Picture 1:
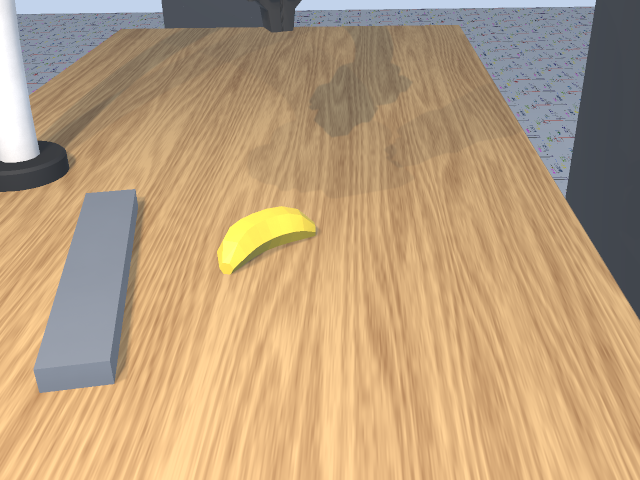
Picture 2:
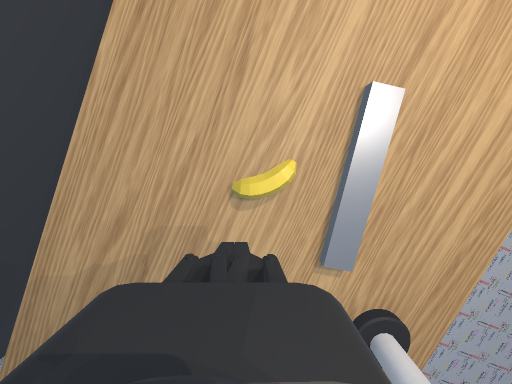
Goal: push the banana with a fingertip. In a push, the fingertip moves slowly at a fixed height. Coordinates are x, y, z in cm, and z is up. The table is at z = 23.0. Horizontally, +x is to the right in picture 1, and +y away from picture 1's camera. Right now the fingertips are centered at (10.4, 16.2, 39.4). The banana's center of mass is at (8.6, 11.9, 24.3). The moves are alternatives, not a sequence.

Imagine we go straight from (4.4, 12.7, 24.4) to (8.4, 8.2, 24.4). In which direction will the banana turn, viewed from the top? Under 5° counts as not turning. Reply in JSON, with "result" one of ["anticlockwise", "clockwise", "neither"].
{"result": "anticlockwise"}

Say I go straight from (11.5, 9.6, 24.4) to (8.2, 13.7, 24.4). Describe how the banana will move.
It slides, and turns counterclockwise by about 40° (seen from above).
